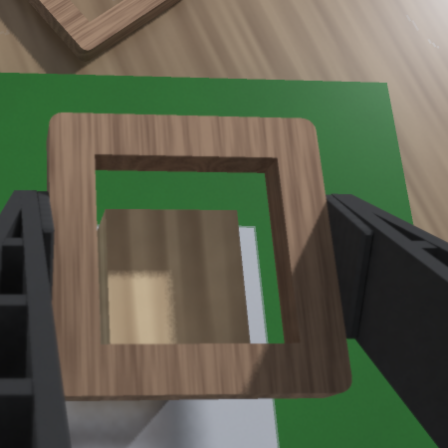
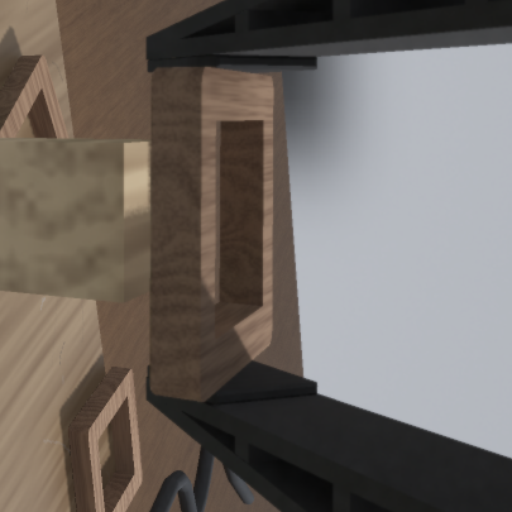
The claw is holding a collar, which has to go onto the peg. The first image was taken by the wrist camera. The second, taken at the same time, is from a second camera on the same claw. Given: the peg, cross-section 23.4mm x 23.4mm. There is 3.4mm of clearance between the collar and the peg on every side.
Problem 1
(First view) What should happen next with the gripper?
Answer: It's lined up and straight, so slide it straight on.
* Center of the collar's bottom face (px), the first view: (184, 257)
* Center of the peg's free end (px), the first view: (176, 274)
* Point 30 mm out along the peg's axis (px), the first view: (221, 218)
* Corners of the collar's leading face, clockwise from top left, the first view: (46, 129), (300, 135), (336, 398), (48, 401)
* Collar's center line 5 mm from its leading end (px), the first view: (191, 248)
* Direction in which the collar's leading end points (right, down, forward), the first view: [-0.10, 0.38, 0.92]
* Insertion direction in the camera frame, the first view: [-0.10, 0.38, 0.92]
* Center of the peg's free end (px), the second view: (148, 216)
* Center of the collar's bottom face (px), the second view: (194, 218)
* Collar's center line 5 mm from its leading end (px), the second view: (228, 220)
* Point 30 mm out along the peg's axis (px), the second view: (360, 227)
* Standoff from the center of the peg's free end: 0.0068 m
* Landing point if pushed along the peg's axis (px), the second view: (151, 216)
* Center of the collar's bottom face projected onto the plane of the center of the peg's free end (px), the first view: (176, 268)
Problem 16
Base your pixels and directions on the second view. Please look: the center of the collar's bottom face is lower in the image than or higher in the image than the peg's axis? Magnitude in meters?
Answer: Higher, 0.0001 m
